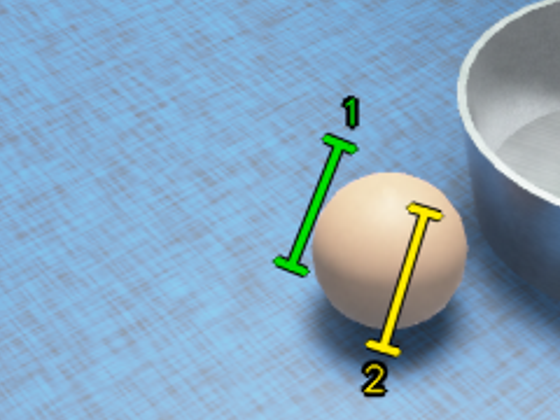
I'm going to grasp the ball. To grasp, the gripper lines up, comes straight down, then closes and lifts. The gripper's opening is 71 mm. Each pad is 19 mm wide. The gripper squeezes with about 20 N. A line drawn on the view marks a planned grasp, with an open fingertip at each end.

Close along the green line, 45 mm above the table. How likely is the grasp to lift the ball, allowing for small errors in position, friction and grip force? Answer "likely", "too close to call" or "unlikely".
unlikely
